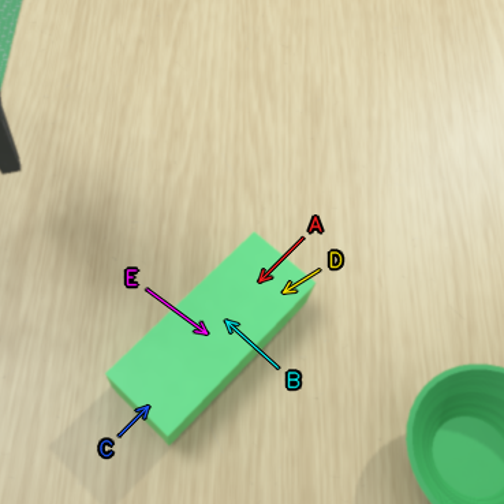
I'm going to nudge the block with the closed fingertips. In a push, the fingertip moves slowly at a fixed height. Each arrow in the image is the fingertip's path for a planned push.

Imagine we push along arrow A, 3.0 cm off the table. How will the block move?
It slides along with almost no turn.
